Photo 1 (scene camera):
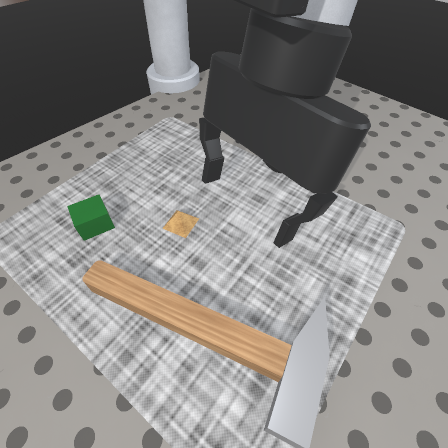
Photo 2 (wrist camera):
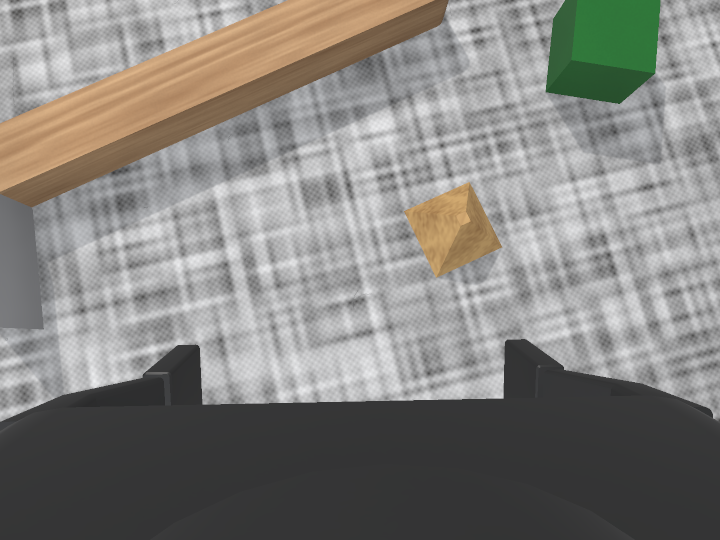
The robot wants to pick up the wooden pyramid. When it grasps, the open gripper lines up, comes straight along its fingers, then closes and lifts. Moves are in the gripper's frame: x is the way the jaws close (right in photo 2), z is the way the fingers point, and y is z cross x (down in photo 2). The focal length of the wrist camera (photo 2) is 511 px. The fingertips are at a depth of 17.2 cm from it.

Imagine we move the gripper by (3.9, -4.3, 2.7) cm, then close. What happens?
It slips out of the fingers as they lift.
